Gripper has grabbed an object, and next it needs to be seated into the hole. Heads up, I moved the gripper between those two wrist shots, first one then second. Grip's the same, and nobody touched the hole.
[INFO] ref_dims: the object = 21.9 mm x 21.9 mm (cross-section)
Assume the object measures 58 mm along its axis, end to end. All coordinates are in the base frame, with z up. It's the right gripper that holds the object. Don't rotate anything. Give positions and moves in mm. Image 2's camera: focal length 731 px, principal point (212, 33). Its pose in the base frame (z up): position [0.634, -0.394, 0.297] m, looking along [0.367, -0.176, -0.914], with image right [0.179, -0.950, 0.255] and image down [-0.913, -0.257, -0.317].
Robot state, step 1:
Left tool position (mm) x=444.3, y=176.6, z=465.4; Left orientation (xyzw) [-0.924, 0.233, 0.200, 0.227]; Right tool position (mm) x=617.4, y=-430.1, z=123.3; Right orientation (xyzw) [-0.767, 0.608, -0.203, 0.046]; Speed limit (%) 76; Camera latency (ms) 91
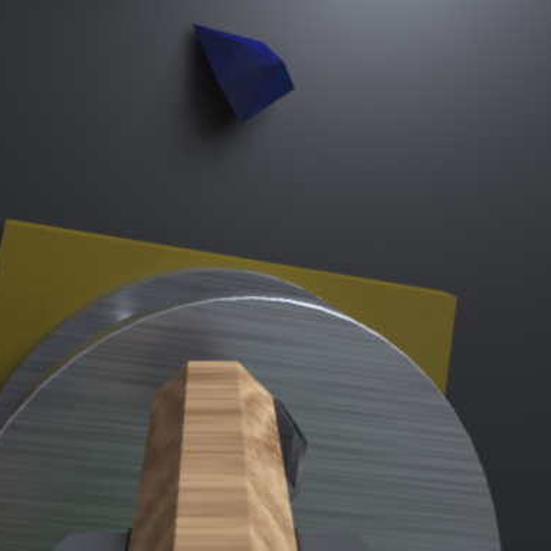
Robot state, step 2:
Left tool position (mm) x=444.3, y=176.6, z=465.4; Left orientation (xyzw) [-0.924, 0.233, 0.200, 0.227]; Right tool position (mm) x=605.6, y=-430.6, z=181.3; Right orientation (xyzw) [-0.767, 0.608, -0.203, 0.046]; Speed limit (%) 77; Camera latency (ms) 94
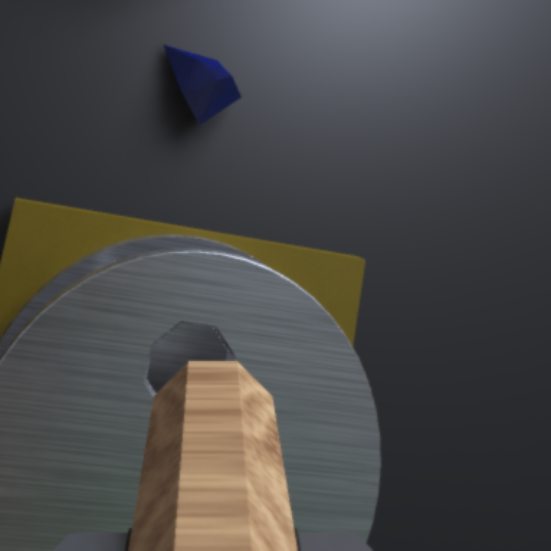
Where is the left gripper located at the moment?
x=444.3, y=176.6, z=465.4
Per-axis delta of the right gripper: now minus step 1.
x=-11.8, y=-0.5, z=58.0
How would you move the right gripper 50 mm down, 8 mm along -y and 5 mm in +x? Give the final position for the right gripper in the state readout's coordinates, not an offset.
x=610.6, y=-438.6, z=131.3
